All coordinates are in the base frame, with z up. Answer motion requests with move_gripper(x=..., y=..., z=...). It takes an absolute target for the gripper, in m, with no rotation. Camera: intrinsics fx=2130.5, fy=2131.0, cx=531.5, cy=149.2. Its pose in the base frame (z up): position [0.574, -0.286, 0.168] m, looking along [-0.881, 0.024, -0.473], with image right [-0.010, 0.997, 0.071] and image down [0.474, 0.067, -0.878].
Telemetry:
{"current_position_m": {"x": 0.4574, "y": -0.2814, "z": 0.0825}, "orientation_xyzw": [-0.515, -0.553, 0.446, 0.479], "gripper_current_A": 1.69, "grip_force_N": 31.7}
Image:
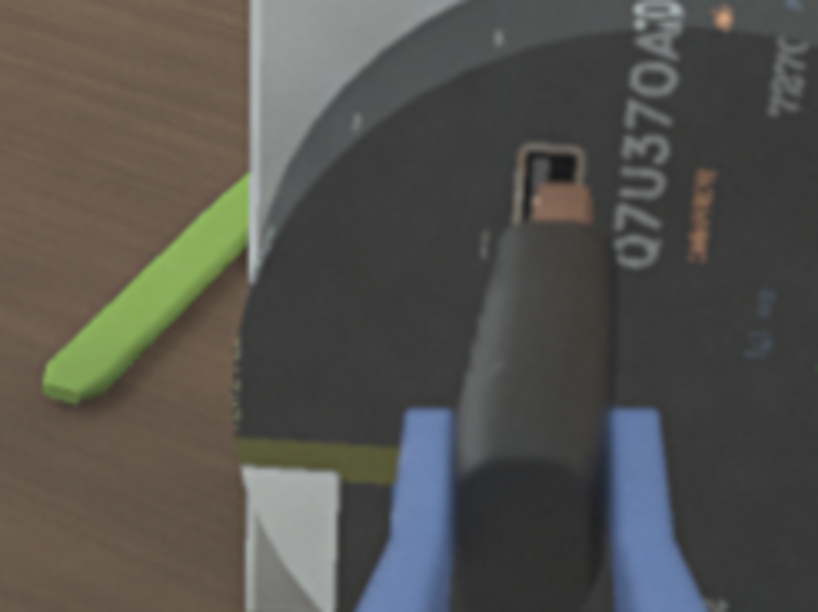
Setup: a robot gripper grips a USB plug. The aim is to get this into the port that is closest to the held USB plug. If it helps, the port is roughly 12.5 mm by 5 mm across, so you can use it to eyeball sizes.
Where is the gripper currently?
{"x": 0.4574, "y": -0.2814, "z": 0.0825}

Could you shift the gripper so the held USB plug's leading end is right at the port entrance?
move_gripper(x=0.4421, y=-0.2825, z=0.0777)

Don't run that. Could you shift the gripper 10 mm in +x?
move_gripper(x=0.4674, y=-0.2814, z=0.0825)
